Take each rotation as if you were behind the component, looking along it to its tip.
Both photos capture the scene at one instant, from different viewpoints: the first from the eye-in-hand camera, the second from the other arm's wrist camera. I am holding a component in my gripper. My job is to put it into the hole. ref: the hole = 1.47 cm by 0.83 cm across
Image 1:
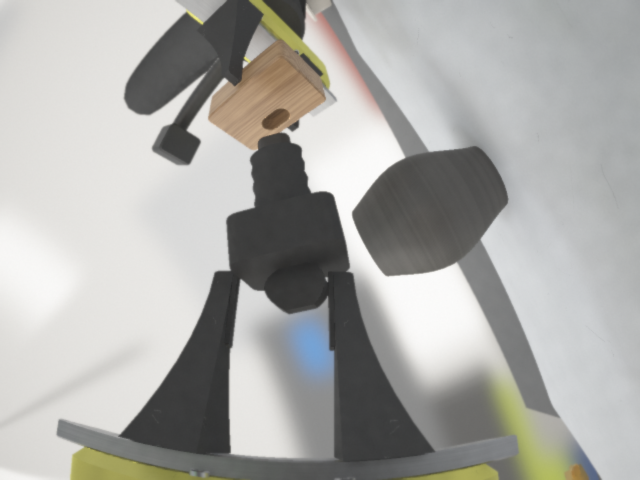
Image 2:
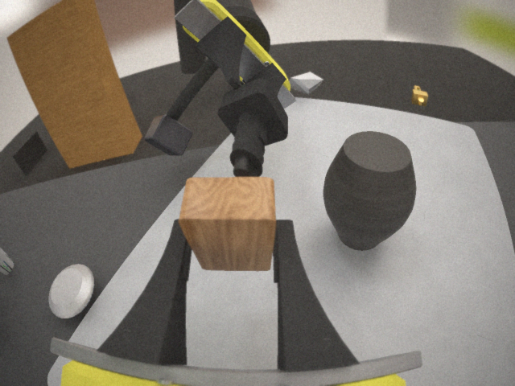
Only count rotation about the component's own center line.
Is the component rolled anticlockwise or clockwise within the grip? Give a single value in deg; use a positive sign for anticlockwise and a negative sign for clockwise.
9
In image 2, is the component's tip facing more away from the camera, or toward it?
Toward
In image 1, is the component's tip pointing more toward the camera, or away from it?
Away
